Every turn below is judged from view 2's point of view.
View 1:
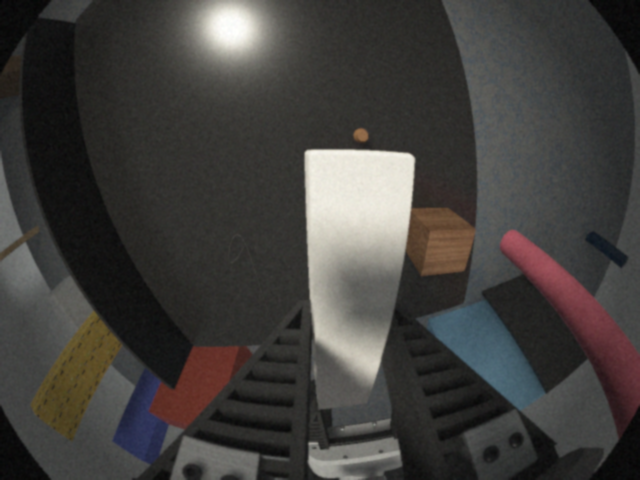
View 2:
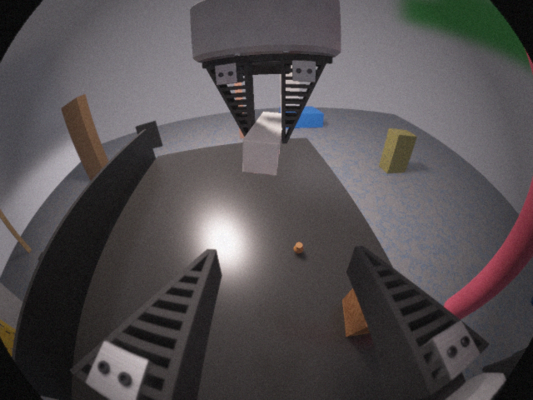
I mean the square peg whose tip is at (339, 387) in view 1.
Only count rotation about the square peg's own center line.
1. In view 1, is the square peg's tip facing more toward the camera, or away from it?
Away
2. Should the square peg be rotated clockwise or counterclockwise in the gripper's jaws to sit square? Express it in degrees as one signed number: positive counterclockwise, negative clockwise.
6
